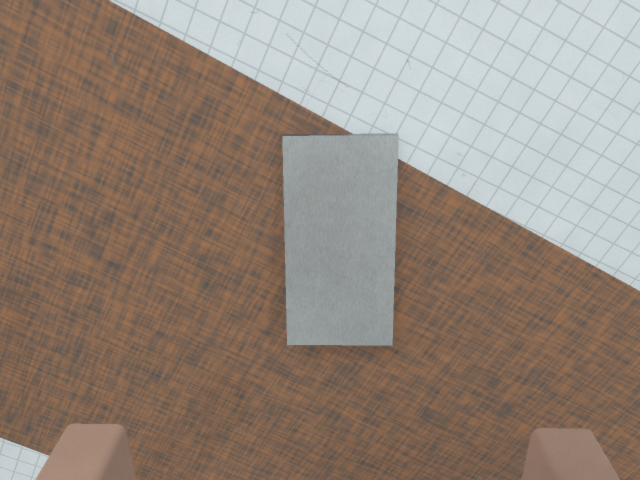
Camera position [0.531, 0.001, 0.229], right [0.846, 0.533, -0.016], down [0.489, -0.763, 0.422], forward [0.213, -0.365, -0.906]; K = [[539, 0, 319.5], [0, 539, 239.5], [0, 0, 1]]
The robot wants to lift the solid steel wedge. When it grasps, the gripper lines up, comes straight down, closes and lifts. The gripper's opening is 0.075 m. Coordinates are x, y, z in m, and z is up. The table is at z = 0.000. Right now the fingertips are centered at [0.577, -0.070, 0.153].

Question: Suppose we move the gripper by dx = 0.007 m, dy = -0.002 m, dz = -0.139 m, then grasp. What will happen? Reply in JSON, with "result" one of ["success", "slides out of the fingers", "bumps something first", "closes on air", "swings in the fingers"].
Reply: {"result": "closes on air"}

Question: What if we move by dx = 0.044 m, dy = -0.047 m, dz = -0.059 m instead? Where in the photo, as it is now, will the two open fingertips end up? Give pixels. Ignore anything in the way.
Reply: [251, 464] and [471, 467]
